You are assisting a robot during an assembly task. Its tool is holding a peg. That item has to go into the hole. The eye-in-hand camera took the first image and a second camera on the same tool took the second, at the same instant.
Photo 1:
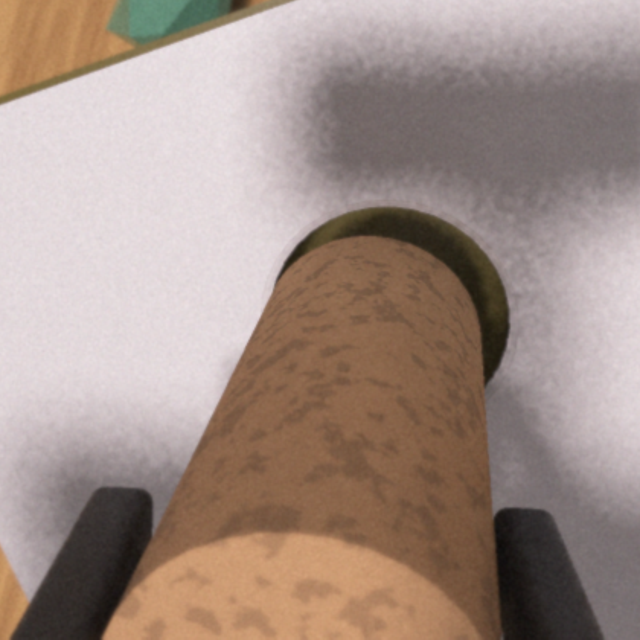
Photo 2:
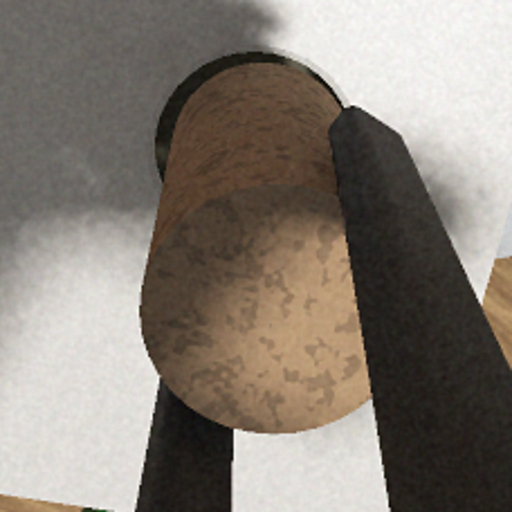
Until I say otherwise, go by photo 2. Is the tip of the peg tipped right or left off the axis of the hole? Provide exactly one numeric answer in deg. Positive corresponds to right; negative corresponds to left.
+0.3

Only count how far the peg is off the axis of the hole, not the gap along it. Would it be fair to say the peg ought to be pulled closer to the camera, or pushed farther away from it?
pushed

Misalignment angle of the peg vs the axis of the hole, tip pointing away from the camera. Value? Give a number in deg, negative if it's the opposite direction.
+0.5

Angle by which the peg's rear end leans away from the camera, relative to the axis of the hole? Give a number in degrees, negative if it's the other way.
-0.5
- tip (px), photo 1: x=370, y=340
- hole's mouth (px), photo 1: x=388, y=324
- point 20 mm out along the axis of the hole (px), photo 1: x=378, y=384
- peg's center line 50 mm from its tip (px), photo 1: x=326, y=562
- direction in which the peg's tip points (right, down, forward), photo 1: [0.09, -0.28, 0.96]
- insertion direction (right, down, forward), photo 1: [0.09, -0.27, 0.96]
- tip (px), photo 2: x=261, y=150
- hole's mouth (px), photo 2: x=253, y=151
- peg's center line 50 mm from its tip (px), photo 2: x=271, y=256
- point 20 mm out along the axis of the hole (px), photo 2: x=257, y=185
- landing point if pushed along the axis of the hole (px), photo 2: x=260, y=141
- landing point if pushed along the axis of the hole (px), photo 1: x=373, y=323

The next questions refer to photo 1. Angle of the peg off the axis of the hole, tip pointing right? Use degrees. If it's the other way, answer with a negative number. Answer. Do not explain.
+0.1

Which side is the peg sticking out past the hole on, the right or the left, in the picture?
left

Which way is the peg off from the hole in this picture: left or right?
left
